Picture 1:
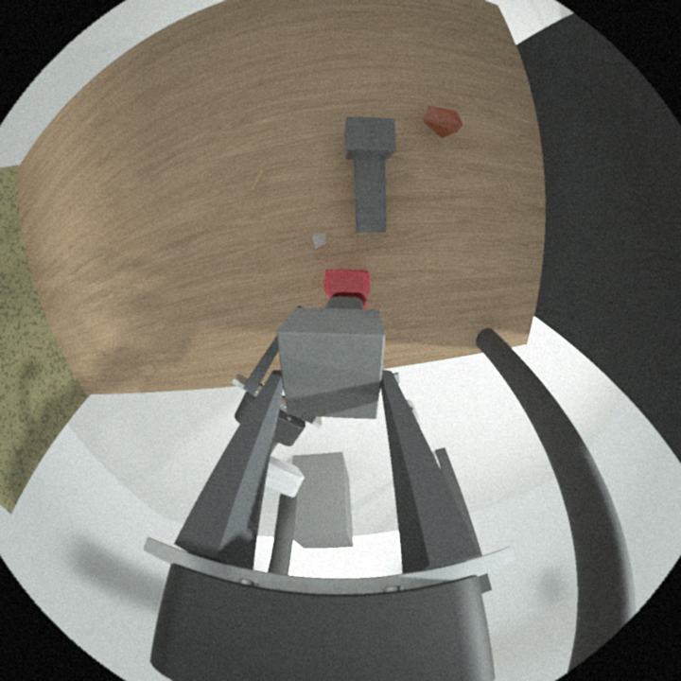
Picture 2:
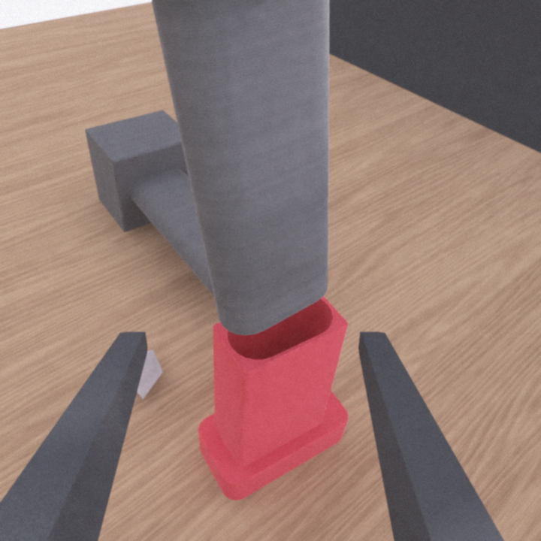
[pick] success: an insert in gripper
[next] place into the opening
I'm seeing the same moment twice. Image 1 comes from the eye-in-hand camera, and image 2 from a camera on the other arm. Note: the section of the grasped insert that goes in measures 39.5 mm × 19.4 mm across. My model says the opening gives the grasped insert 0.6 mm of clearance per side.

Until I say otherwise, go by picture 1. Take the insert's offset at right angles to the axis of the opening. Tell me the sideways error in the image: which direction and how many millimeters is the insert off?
Left, 4 mm
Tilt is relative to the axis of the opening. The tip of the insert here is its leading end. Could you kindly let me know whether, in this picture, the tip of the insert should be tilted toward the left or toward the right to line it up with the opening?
The tip should be tilted toward the left.
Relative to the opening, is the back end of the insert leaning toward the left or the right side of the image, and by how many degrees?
Toward the left side, 5 degrees
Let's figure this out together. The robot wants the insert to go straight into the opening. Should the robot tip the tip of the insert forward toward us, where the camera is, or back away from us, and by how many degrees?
Forward toward us, 6 degrees.
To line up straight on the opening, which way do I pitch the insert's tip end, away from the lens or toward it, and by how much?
Toward the lens, 6°
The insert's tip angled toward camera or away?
away
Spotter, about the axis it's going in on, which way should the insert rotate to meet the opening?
Clockwise
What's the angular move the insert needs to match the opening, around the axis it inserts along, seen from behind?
2 degrees clockwise
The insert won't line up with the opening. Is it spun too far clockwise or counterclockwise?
It's spun 2° too far counterclockwise.
